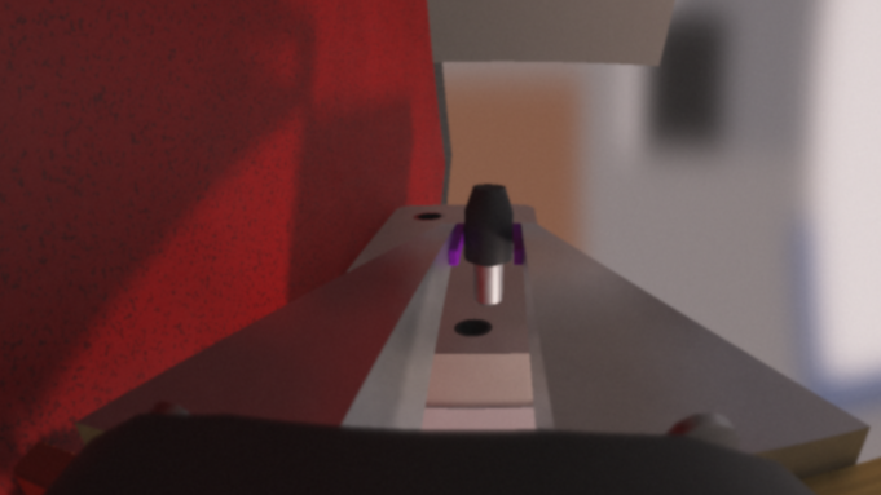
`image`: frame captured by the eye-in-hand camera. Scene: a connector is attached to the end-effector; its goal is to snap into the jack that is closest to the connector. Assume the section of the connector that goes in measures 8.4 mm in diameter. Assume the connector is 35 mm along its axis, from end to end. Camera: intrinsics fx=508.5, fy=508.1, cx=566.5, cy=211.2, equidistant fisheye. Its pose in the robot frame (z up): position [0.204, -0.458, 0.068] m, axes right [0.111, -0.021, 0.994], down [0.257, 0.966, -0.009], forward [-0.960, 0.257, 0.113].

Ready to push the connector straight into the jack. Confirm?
No. Tilt the connector's tail end 2 degrees to the left, pivoting on its tip. Move the connector 4.8 mm to the left and 4.8 mm away from the viewer. Then guide it straight in.
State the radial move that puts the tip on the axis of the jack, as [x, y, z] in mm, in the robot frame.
[-4.5, 0.0, -5.2]
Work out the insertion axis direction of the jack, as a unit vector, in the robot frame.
[0.00, 1.00, 0.00]
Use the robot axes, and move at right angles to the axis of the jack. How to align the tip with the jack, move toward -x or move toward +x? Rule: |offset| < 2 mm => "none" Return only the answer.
-x
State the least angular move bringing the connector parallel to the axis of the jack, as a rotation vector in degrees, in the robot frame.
[2, 0, 1]
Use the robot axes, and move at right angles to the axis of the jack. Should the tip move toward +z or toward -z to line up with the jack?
-z
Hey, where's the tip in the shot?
(487, 302)
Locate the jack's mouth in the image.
(473, 327)
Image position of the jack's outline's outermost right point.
(487, 327)
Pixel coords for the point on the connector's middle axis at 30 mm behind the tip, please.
(489, 202)
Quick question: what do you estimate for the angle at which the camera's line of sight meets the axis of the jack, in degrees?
62 degrees
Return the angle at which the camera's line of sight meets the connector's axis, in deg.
66 degrees
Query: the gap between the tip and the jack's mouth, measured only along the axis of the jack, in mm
10.8 mm
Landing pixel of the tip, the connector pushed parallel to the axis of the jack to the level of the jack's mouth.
(489, 334)
